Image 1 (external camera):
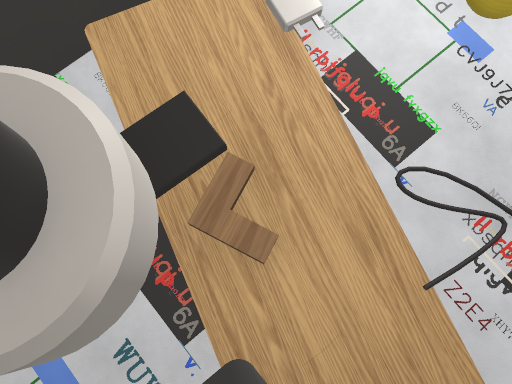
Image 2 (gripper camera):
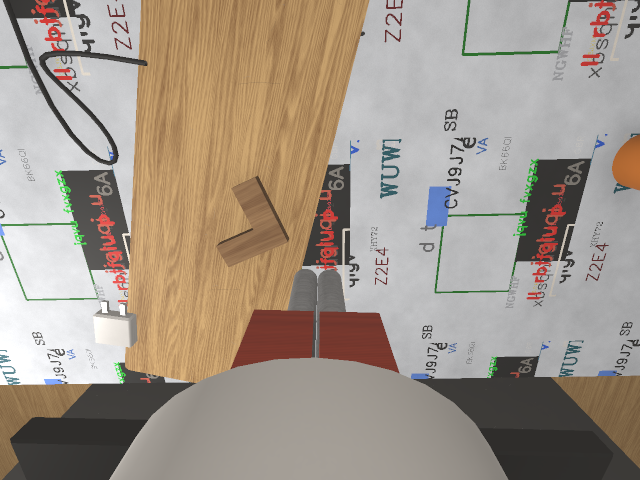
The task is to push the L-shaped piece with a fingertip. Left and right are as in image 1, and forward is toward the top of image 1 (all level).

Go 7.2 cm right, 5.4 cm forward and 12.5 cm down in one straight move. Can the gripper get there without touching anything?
Yes.
